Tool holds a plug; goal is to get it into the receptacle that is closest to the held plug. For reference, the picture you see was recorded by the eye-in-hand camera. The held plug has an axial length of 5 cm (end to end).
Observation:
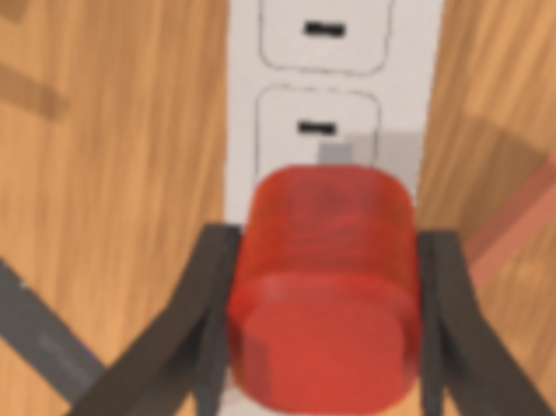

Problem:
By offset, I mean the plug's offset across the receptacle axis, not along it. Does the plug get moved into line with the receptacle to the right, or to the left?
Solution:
left

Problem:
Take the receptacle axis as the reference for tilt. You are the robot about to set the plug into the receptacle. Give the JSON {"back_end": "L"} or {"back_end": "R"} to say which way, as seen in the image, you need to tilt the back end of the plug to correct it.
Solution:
{"back_end": "R"}

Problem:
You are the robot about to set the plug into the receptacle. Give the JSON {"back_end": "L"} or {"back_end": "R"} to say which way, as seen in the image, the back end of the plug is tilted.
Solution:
{"back_end": "L"}

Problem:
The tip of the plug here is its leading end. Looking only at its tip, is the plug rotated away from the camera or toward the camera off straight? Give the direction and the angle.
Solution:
Toward the camera, 3.7°

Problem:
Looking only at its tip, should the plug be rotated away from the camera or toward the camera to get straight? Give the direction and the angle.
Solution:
Away from the camera, 3.7°

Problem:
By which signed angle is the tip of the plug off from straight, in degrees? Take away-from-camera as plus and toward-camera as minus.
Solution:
-3.7°
